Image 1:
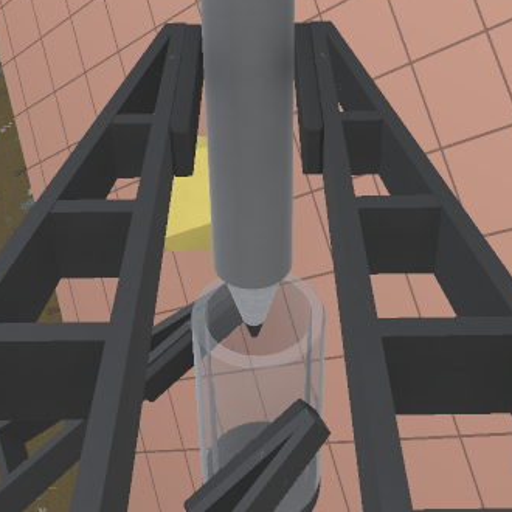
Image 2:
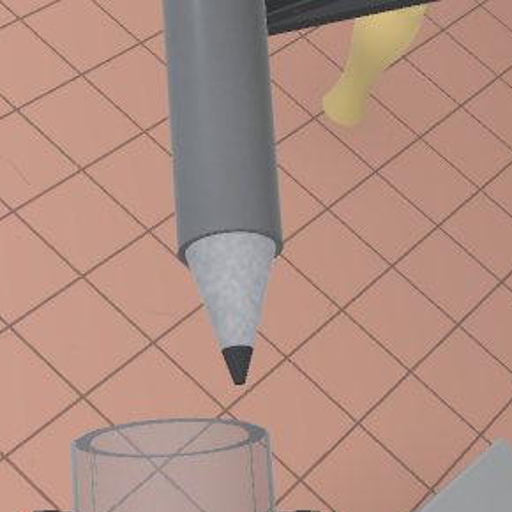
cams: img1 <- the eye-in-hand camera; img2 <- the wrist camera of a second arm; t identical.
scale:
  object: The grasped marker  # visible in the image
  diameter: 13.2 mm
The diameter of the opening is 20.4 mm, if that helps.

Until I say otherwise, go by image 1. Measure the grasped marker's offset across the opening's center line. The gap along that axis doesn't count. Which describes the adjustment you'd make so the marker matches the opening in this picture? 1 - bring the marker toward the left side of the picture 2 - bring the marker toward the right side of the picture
2
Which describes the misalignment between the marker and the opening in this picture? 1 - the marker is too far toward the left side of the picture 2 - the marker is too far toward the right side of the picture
1
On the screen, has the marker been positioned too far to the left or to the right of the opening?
It has been positioned too far to the left.
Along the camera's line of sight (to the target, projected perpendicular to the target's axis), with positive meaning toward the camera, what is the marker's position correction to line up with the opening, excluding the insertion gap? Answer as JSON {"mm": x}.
{"mm": -10.4}
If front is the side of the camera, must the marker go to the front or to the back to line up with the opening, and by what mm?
To the back, 10.4 mm.
